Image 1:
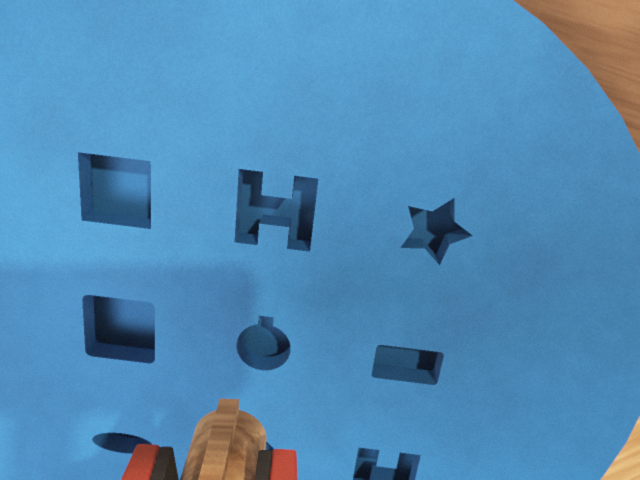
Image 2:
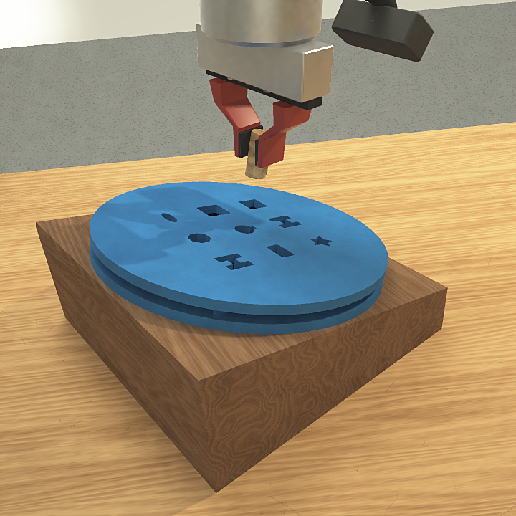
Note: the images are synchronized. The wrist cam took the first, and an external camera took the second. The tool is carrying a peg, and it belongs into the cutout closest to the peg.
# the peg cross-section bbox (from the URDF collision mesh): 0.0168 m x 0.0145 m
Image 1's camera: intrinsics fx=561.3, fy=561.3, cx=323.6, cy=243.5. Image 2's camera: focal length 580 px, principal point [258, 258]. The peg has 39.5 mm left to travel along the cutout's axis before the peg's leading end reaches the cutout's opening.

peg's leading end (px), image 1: [230, 436]
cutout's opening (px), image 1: [263, 347]
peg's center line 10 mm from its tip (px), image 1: [222, 474]
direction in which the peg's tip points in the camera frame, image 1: [0.00, -0.39, 0.92]
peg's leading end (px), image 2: [255, 175]
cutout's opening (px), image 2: [244, 229]
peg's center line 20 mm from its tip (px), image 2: [259, 148]
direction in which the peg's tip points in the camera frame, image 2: [-0.15, 0.88, 0.45]
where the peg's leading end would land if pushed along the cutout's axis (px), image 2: [248, 227]
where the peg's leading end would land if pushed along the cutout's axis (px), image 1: [259, 333]
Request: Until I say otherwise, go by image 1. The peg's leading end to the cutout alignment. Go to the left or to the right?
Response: right
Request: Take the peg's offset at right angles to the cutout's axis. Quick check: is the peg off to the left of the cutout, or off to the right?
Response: It's off to the left.
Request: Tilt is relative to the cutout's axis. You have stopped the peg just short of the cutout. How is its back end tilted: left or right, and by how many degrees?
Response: Right, 3°
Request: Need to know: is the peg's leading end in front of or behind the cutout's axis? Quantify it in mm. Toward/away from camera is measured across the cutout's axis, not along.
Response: 4.1 mm in front
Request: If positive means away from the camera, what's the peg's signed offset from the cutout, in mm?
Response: -4.1 mm
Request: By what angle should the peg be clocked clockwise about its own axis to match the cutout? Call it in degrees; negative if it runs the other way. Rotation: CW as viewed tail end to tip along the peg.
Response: 4
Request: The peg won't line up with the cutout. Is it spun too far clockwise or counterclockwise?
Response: It's spun 4° too far counterclockwise.
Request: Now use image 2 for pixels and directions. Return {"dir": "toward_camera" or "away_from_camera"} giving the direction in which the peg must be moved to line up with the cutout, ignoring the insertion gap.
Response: {"dir": "toward_camera"}
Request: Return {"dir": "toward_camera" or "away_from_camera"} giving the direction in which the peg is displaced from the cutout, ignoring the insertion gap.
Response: {"dir": "away_from_camera"}
